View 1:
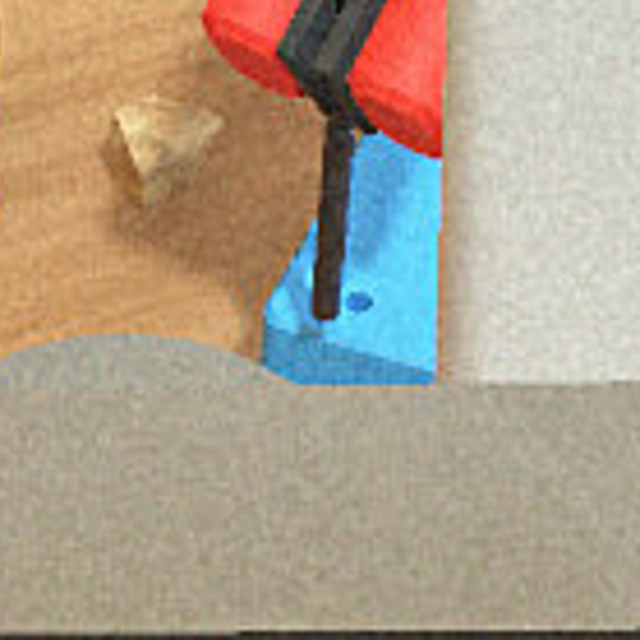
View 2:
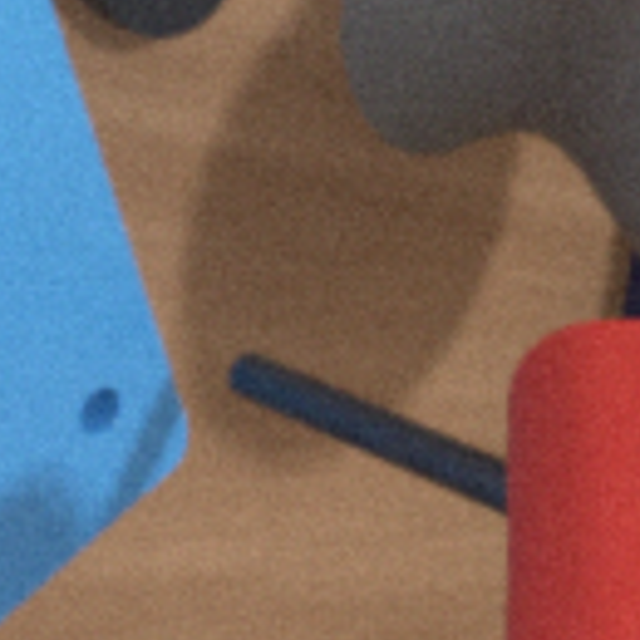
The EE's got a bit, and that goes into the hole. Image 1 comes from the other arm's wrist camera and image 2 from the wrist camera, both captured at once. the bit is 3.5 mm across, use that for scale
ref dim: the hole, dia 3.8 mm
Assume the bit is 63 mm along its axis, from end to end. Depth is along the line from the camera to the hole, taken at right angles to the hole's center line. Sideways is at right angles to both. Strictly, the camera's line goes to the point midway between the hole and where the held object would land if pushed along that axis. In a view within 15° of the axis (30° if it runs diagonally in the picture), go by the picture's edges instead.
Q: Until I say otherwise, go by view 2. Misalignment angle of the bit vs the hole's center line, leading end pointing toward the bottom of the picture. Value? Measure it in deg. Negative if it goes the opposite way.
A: 0.1
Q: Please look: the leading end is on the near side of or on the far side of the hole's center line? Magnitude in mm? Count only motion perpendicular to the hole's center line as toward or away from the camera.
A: 6 mm to the far side
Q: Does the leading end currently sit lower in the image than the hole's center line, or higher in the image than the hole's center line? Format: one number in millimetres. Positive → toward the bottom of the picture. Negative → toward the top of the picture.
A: -7
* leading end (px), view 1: [324, 314]
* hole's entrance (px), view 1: [357, 301]
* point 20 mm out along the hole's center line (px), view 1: [368, 172]
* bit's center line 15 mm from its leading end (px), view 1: [332, 216]
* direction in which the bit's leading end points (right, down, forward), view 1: [-0.06, 0.79, 0.61]
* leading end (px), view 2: [241, 371]
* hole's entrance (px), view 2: [101, 413]
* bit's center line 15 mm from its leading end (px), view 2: [392, 438]
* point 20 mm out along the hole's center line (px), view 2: [300, 511]
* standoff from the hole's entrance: 5 mm
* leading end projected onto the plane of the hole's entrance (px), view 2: [194, 350]
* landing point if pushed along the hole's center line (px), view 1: [322, 346]
